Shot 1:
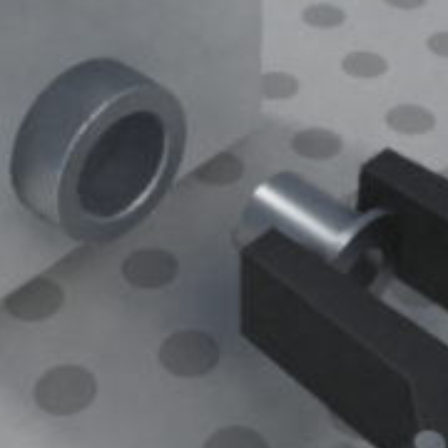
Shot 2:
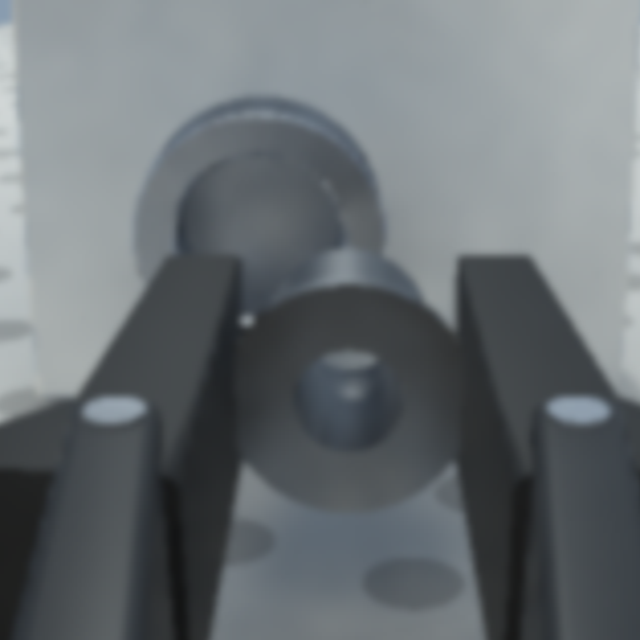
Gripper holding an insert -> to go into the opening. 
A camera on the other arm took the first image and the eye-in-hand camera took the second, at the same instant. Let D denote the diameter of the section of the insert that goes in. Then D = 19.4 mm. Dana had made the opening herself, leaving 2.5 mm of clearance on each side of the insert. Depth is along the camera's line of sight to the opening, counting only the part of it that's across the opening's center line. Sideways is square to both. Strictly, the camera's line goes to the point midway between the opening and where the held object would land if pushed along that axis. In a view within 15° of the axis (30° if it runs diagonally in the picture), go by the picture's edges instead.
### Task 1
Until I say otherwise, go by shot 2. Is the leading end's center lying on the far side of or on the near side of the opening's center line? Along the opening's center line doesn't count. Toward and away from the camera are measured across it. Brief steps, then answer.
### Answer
Shot 2: leading end at (349, 325), opening at (258, 240)
Shot 1: leading end at (271, 213), opening at (124, 167)
Let g be the gap along the axis, d the offset away from shot 2's camera, and s the offset to the right in shot 2
s ≈ 12.1 mm
In shot 2 it looks 8.8 mm out along the axis: 0.28 g + 0.95 d - 0.11 s = 8.8
In shot 1 it looks 29.5 mm out along the axis: 0.81 g + 0.46 d + 0.37 s = 29.5
Solving: g = 29.8 mm, d = 1.9 mm
=> far side

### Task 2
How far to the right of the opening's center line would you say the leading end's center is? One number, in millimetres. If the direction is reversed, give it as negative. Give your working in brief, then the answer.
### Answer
Leading end at (349, 325), opening at (258, 240)
Gap along the axis ≈ 30.0 mm
Pushed straight in, it lands at (342, 254)
Its miss has a component of 83.8 px right
Scale that way ≈ 6.92 px/mm
Offset = 83.8 / 6.92 = 12.1 mm
=> 12.1
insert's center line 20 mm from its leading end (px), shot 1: (347, 264)
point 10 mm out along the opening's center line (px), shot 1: (157, 189)
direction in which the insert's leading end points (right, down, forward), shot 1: [-0.69, -0.44, 0.58]
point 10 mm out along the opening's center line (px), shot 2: (256, 261)
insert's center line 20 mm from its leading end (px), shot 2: (348, 388)
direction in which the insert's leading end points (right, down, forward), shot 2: [-0.01, -0.26, 0.97]
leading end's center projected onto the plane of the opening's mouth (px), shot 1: (166, 148)

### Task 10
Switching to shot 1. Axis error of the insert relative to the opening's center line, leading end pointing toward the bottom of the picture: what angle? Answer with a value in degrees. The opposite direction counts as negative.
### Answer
-2
